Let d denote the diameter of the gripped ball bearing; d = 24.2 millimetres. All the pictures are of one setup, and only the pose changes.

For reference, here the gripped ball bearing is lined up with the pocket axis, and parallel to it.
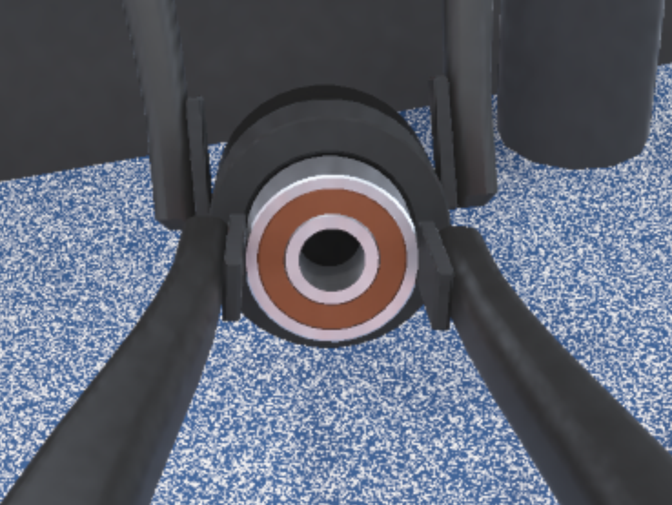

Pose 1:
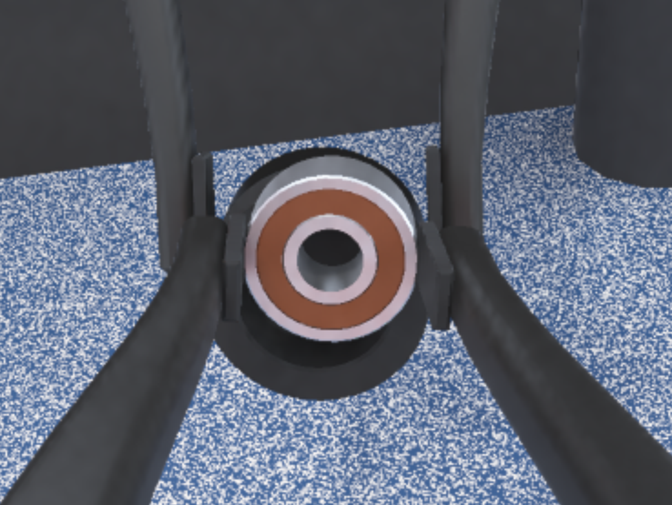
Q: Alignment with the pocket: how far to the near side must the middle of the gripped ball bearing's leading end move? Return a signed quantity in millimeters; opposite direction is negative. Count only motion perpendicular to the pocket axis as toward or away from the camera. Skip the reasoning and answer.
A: -13.2
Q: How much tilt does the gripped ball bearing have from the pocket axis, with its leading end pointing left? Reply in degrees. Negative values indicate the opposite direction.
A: 2
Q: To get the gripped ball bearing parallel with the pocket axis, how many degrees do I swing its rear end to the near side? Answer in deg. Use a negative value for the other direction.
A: -1
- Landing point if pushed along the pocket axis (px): (335, 219)

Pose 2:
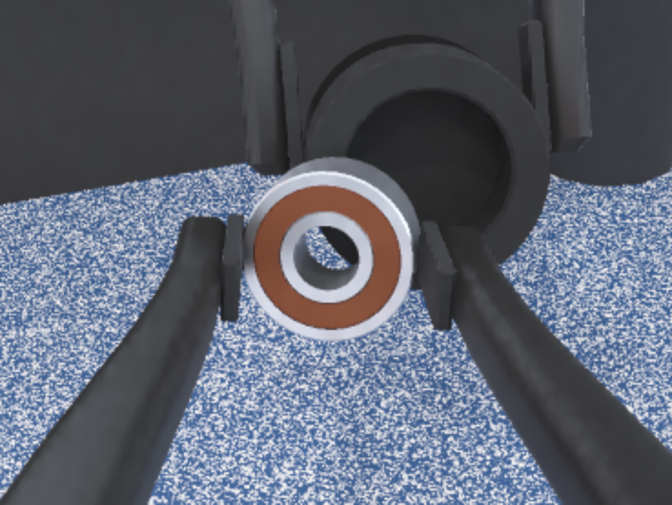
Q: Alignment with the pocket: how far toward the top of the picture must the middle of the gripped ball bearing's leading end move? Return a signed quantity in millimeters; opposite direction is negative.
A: 9.1
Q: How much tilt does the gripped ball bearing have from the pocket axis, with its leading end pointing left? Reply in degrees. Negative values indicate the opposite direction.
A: -11
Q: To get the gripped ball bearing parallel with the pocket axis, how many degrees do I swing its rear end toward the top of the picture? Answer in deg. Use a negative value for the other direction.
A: 0
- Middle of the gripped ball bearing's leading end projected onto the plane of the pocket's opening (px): (335, 233)

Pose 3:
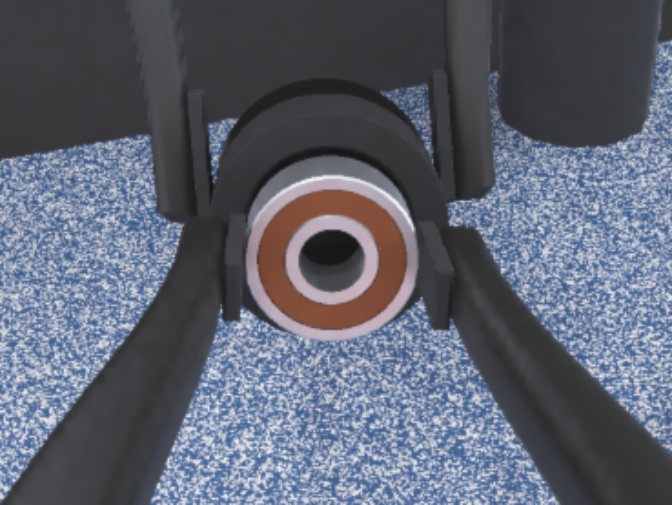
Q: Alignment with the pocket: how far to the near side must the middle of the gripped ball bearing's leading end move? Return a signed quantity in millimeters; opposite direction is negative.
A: 0.0
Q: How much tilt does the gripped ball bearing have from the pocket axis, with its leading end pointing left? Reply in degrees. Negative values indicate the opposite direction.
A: 0
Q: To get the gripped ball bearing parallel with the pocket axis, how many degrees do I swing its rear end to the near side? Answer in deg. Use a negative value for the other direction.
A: 0
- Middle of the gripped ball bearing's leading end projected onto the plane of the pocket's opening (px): (328, 229)

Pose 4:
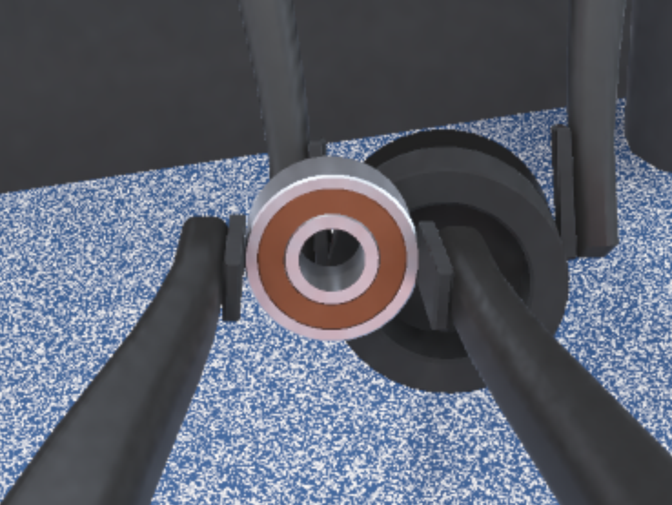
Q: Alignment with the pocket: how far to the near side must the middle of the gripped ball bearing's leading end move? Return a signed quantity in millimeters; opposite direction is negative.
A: -7.5
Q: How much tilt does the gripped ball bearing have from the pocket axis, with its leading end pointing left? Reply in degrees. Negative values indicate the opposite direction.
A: 6
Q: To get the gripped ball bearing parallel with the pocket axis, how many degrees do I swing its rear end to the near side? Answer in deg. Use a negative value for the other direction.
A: -1
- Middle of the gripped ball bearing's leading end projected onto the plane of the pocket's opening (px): (330, 229)

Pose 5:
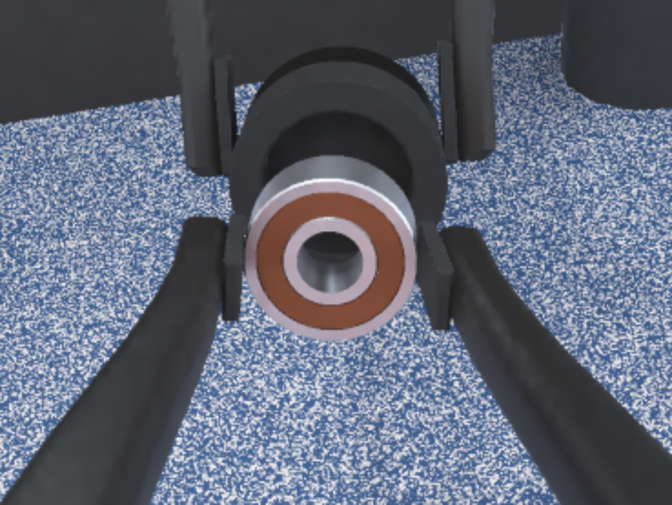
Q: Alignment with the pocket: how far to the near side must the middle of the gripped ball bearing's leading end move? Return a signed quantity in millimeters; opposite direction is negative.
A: 0.0
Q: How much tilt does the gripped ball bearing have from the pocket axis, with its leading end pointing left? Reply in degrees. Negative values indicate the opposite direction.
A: 0
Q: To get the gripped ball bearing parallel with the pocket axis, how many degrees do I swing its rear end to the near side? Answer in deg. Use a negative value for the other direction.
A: 0
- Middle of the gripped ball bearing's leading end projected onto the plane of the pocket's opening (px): (337, 185)
